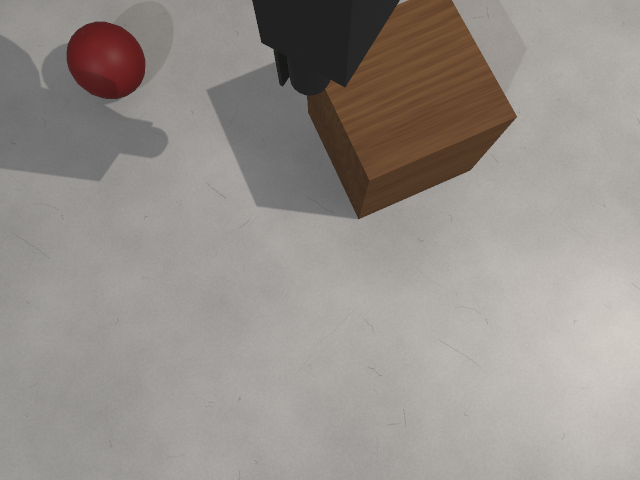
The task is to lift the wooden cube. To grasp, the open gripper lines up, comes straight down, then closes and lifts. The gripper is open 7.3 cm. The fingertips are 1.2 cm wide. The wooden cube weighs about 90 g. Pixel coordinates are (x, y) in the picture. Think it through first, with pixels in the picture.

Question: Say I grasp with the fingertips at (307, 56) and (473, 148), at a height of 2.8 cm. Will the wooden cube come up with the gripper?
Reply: Way in: a finger hits the wooden cube at (505, 107).
Answer: No
